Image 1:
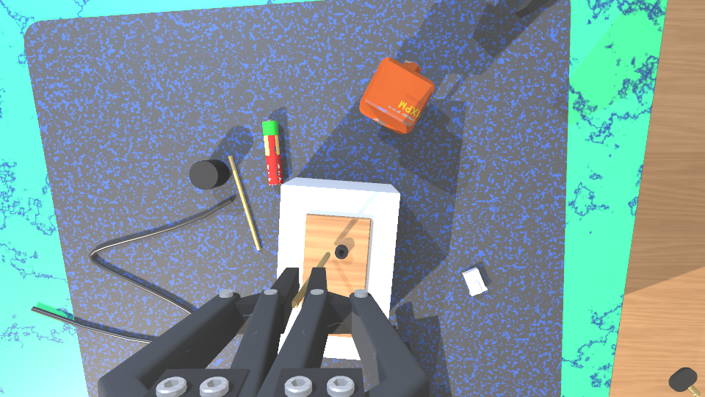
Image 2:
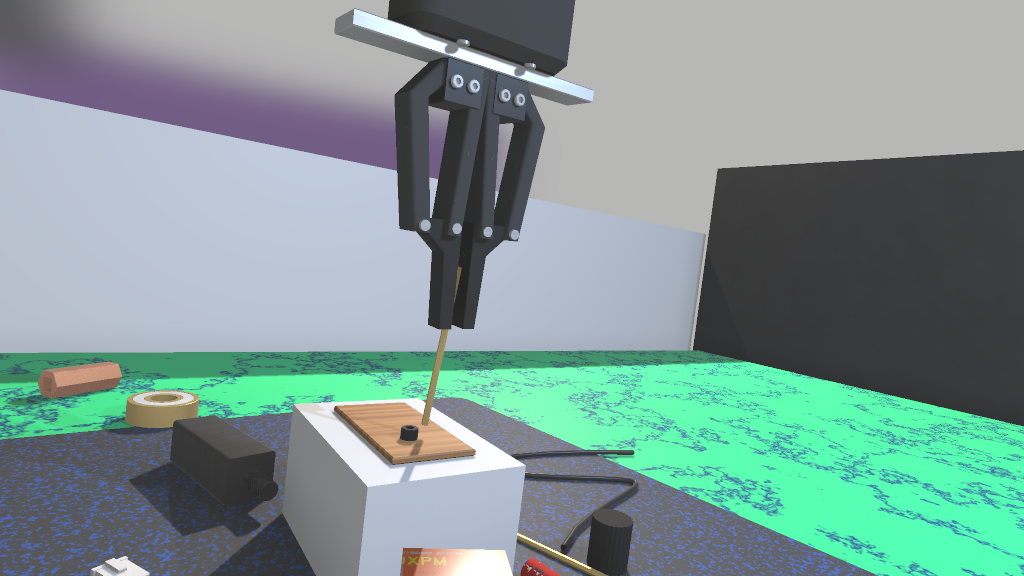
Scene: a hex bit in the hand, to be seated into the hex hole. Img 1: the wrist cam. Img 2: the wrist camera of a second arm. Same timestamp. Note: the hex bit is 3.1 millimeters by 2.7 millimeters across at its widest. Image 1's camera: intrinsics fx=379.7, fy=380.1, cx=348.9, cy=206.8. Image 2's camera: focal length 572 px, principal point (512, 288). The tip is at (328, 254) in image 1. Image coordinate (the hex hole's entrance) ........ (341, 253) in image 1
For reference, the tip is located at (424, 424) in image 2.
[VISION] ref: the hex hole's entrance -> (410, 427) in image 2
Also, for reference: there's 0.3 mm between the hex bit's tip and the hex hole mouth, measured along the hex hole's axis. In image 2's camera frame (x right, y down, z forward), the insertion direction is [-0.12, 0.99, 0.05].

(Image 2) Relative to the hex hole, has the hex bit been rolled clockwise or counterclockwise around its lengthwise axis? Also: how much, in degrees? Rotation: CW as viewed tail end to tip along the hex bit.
Unclear from this view: somewhere between 4° clockwise and 40° counterclockwise. I'd look again from closer, or from another side.
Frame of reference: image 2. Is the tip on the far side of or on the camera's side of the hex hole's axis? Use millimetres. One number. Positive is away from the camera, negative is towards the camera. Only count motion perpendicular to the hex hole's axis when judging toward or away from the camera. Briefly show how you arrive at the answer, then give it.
Image 2: tip at (424, 424), hex hole at (410, 427)
Image 1: tip at (328, 254), hex hole at (341, 253)
Let g be the gap along the axis, d the offset away from image 2's camera, and s the offset to the right in image 2
s ≈ 6.1 mm
In image 2 it looks 1.6 mm out along the axis: 0.95 g + 0.3 d = 1.6
In image 1 it looks 1.7 mm out along the axis: 0.27 g + 0.88 d - 0.39 s = 1.7
Solving: g = 0.2 mm, d = 4.6 mm
Final answer: +4.6
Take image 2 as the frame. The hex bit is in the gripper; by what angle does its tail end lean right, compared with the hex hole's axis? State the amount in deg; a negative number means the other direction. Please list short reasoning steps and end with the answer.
Tip at (424, 424)
50 mm back along its center line: (448, 314)
If it were straight, that would be at (437, 313)
The difference has a component of 11.4 px right
At about 2.27 px/mm, that's 11.4 / 2.27 = 5.0 mm
Its tail end leans asin(5.0 / 50) = 6° that way, so its tip points left
Final answer: +6
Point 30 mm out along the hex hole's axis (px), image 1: (339, 269)
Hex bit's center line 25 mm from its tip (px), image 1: (319, 267)
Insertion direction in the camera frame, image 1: [0.01, -0.15, 0.99]
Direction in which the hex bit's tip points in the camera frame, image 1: [0.13, -0.15, 0.98]
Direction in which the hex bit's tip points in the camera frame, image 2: [-0.21, 0.98, -0.02]
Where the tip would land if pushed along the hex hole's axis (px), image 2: (424, 425)
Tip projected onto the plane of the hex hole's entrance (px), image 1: (328, 254)
